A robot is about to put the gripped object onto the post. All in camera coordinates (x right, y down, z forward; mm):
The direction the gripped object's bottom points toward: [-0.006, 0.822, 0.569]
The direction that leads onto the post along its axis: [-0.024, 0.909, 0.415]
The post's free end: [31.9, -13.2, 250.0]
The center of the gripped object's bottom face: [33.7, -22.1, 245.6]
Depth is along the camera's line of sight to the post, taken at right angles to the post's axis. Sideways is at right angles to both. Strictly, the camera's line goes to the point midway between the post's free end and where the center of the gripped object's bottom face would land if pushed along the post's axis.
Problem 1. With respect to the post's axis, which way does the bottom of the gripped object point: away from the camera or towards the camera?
away

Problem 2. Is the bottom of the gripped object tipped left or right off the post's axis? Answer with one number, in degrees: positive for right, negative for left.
0

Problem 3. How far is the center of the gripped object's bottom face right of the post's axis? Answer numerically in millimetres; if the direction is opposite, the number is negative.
+1.6
